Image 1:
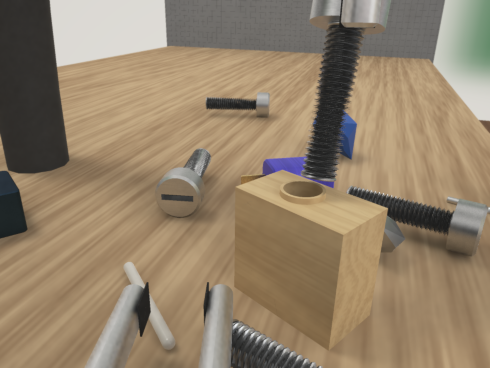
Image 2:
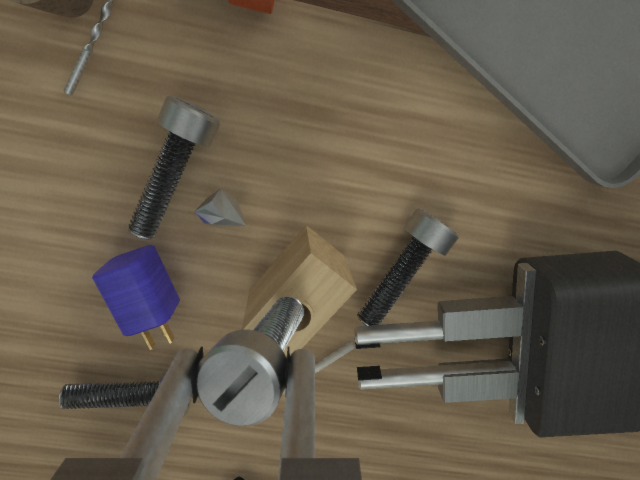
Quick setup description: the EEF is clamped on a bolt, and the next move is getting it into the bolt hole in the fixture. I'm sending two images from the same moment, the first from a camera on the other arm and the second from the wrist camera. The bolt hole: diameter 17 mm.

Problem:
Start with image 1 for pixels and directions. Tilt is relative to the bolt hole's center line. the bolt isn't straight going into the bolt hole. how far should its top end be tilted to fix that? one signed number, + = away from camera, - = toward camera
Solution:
-14°
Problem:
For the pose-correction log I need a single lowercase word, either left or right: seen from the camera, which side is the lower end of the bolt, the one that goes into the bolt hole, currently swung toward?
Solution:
left
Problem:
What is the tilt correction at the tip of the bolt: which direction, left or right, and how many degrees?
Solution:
Right, 5°
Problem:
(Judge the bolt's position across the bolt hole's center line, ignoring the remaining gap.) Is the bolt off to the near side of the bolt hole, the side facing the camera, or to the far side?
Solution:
far
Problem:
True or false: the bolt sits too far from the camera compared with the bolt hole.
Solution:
True
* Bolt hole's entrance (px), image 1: (302, 188)
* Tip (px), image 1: (318, 178)
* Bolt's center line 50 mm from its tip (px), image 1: (340, 59)
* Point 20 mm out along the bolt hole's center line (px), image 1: (306, 144)
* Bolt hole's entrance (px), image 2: (294, 317)
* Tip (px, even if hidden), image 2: (289, 310)
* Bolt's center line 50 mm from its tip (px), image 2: (260, 352)
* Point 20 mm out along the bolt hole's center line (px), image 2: (295, 336)
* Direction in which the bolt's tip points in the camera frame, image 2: [0.18, -0.19, 0.96]
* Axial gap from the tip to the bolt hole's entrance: 0.004 m
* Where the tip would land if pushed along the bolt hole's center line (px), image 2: (289, 306)
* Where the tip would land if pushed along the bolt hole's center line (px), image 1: (317, 187)
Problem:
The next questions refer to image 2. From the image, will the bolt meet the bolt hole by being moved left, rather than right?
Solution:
No
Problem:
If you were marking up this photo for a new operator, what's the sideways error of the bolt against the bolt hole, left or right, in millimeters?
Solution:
Left, 3 mm
